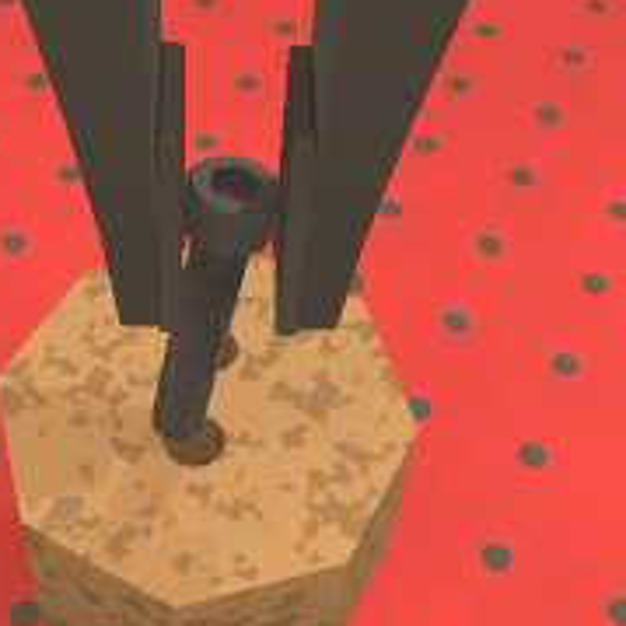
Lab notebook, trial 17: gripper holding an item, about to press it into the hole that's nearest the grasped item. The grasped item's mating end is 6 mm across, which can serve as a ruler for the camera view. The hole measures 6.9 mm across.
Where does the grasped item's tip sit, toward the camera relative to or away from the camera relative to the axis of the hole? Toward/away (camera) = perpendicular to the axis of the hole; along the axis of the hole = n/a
away
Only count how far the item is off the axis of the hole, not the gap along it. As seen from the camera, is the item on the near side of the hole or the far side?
far
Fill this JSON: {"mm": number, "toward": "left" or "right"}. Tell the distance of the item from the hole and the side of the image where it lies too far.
{"mm": 1.9, "toward": "left"}
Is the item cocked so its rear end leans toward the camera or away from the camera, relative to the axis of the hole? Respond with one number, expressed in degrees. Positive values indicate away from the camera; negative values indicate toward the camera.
+6
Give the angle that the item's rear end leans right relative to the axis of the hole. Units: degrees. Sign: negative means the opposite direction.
+9
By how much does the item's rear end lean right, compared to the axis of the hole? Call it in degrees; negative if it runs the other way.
+9
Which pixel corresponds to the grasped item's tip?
(176,422)
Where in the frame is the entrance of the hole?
(194,440)
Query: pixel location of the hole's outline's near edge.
(194,467)
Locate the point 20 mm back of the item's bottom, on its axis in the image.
(207,300)
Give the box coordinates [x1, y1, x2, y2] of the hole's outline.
[163, 413, 225, 467]
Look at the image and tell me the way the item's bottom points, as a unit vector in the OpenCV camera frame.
[-0.18, 0.73, 0.66]
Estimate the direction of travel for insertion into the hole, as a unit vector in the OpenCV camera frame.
[-0.03, 0.67, 0.74]
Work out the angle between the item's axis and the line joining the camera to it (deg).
38
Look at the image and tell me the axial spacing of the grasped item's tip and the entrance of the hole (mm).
1.5
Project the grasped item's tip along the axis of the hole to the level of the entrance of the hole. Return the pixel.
(176,429)
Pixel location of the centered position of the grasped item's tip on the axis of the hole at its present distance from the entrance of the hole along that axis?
(194,432)
